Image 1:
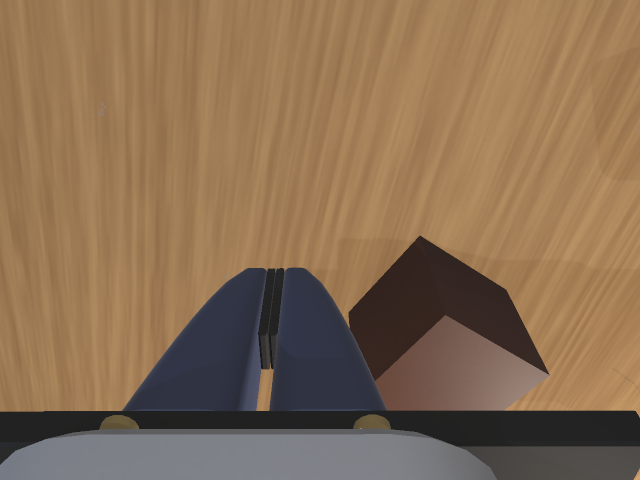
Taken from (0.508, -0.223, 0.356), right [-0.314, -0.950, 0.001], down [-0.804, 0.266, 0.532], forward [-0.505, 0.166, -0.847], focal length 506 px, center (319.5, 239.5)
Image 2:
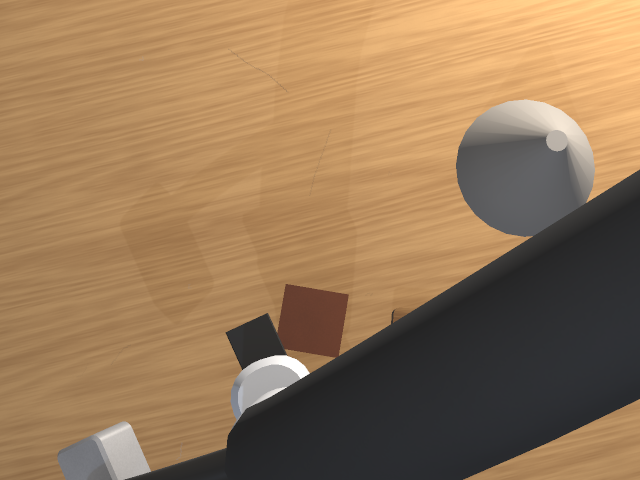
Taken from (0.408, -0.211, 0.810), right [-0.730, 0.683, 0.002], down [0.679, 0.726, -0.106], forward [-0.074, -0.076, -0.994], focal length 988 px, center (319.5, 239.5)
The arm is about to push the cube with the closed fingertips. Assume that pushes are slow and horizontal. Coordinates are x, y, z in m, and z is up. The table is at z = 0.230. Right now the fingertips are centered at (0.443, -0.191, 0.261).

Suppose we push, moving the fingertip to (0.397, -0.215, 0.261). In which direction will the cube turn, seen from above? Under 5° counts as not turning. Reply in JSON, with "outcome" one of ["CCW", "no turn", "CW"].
{"outcome": "CCW"}

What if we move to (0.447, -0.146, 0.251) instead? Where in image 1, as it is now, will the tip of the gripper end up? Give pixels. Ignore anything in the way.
(115, 294)

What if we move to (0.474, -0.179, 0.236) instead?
(194, 143)
